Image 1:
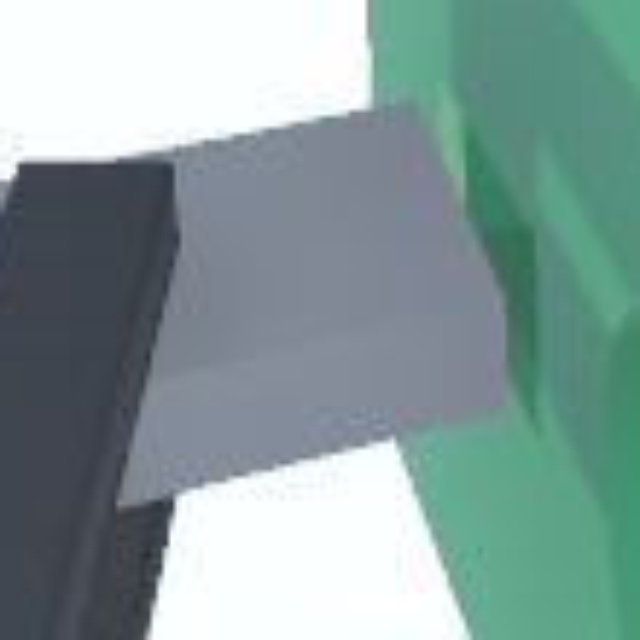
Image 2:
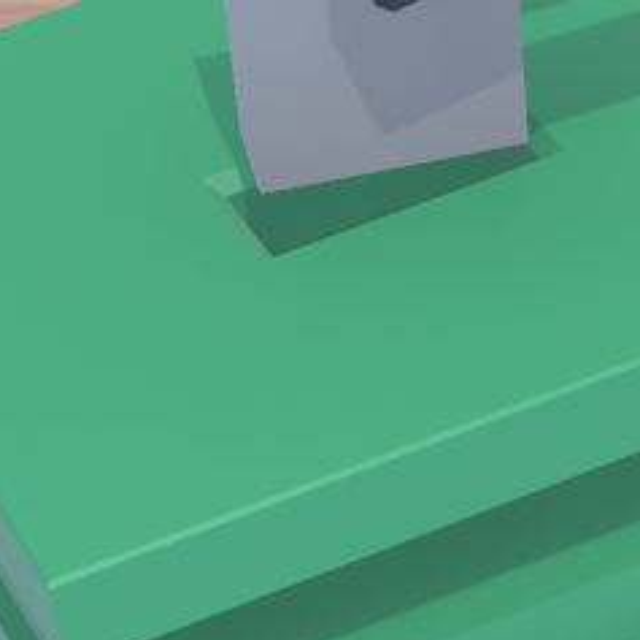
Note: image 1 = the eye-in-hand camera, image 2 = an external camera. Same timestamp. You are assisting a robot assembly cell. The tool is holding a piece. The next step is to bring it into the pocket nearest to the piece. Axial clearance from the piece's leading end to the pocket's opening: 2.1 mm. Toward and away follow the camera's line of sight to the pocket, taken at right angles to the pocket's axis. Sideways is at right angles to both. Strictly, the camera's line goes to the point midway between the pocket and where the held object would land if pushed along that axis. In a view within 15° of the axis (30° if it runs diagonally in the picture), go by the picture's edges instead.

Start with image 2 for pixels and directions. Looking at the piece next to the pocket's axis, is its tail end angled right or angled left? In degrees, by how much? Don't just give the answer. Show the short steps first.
Leading end at (383, 137)
10 mm back along its center line: (373, 28)
If it were straight, that would be at (366, 26)
The difference has a component of 6.3 px right
At about 13.2 px/mm, that's 6.3 / 13.2 = 0.5 mm
Its tail end leans asin(0.5 / 10) = 3° that way, so its leading end points left
=> 3° right
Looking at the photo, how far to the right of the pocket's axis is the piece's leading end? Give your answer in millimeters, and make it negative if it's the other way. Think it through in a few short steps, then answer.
Leading end at (383, 137), pocket at (381, 165)
Gap along the axis ≈ 2.1 mm
Pushed straight in, it lands at (386, 159)
Its miss has a component of 6.3 px right
Scale that way ≈ 12.87 px/mm
Offset = 6.3 / 12.87 = 0.5 mm
=> 0.5
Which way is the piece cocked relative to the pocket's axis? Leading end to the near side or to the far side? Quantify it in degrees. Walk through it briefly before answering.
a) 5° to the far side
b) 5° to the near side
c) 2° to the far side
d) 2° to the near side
Leading end at (383, 137)
10 mm back along its center line: (373, 28)
If it were straight, that would be at (366, 26)
The difference has a component of 2.1 px to the near side
At about 7.12 px/mm, that's 2.1 / 7.12 = 0.3 mm
Its tail end leans asin(0.3 / 10) = 2° that way, so its leading end points to the far side
=> c
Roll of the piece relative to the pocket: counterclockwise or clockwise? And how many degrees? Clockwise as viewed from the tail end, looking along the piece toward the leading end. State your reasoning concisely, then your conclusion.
Across its leading end, its midline runs from (250, 162) to (515, 112)
Matched to the pocket, that would run from (258, 178) to (506, 97)
So it's rolled about 12° clockwise
=> 12° clockwise
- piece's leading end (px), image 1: (457, 245)
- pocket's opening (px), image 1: (485, 242)
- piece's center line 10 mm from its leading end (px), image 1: (307, 279)
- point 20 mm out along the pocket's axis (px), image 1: (180, 291)
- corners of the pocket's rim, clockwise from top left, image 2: (222, 182), (486, 87), (541, 148), (272, 246)
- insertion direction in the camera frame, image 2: [0.13, 0.73, 0.67]
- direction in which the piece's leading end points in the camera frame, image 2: [0.08, 0.72, 0.69]
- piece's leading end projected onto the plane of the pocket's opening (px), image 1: (487, 240)
